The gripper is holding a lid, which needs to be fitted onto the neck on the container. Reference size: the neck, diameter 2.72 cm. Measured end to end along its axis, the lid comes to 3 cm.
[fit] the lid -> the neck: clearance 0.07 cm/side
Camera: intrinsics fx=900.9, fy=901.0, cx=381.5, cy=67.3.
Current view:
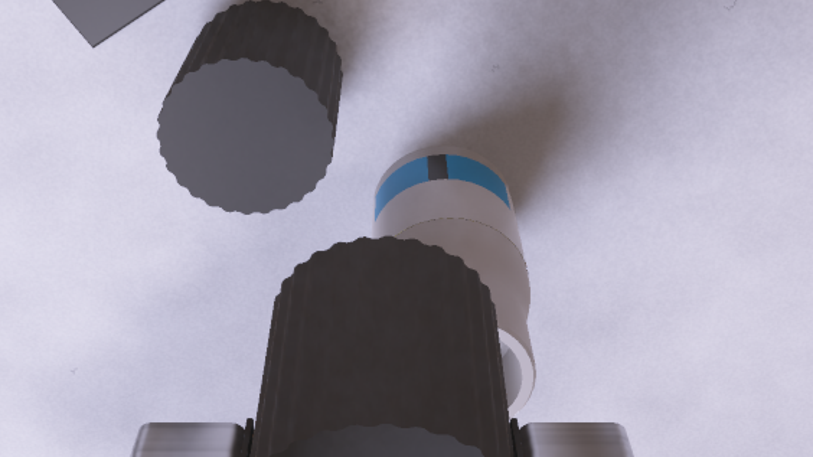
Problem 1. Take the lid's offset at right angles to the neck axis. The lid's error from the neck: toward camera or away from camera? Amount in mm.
Toward camera, 26.0 mm.
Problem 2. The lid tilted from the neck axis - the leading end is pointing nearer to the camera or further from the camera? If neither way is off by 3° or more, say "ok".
Nearer
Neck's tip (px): (457, 379)
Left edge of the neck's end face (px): (382, 382)
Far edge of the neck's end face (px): (459, 435)
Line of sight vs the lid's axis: 47°
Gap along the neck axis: 15.1 mm
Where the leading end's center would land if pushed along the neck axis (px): (384, 257)
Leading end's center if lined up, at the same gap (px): (463, 449)
